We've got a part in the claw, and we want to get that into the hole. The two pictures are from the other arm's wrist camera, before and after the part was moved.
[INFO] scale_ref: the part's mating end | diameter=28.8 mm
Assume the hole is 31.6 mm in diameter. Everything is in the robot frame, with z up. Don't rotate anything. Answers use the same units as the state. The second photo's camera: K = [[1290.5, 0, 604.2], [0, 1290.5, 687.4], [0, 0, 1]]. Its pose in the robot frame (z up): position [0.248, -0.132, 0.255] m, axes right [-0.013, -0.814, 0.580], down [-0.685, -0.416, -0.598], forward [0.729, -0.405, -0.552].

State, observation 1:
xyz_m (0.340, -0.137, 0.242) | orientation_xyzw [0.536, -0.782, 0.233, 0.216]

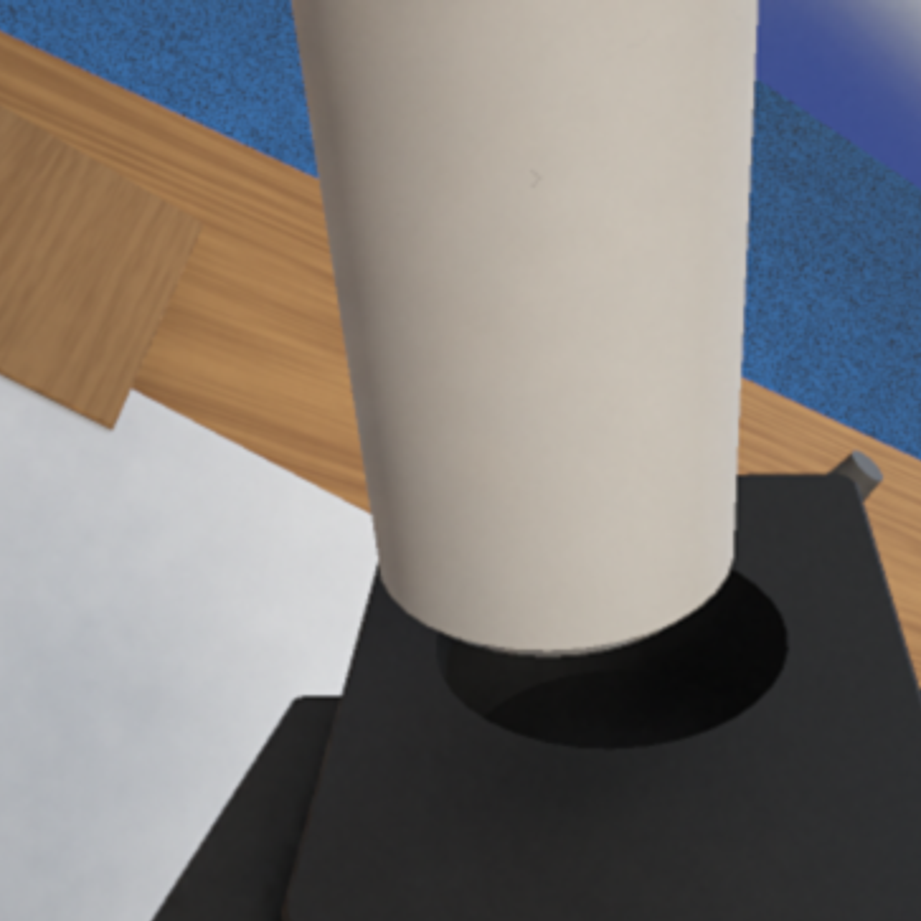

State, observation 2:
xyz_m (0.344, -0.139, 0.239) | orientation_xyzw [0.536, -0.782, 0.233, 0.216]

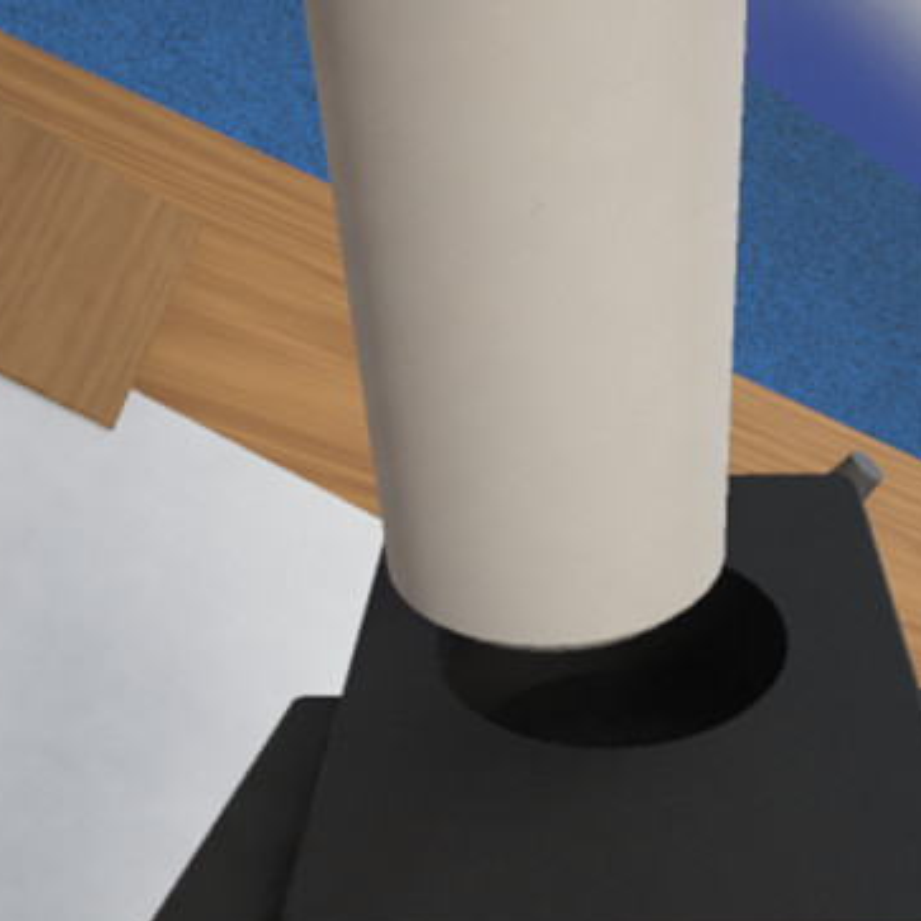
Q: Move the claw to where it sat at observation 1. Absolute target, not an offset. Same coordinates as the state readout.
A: (0.340, -0.137, 0.242)
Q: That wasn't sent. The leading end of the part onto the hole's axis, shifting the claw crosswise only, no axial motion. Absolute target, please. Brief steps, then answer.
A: Now at (0.344, -0.139, 0.239)
Move by (0.000, -0.004, 0.003)
x: 0.344 + 0.000 = 0.344
y: -0.139 - 0.004 = -0.143
z: 0.239 + 0.003 = 0.242
Answer: (0.344, -0.143, 0.242)
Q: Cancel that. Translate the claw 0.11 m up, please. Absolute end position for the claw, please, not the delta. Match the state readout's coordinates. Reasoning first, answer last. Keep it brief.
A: Now at (0.344, -0.139, 0.239)
Move by (0.000, 0.000, 0.110)
x: 0.344 + 0.000 = 0.344
y: -0.139 + 0.000 = -0.139
z: 0.239 + 0.110 = 0.349
Answer: (0.344, -0.139, 0.349)
